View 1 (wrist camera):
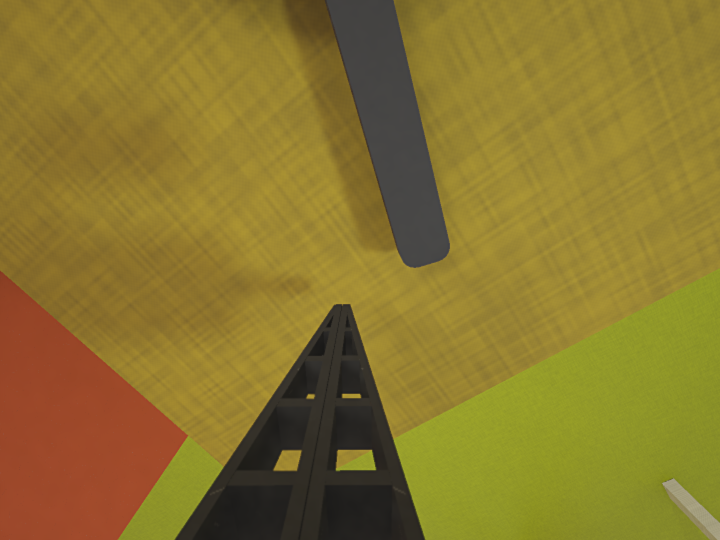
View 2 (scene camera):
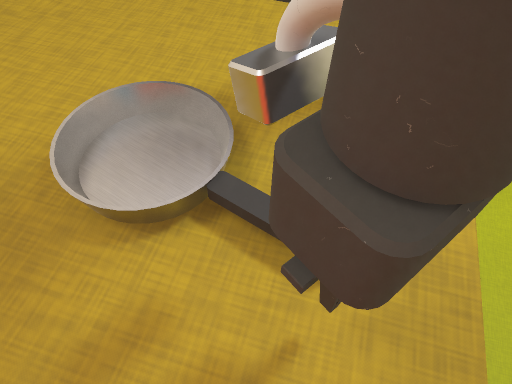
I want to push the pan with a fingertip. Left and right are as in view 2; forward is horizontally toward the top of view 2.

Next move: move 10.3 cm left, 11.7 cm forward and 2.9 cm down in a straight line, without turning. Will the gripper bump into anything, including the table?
Yes.
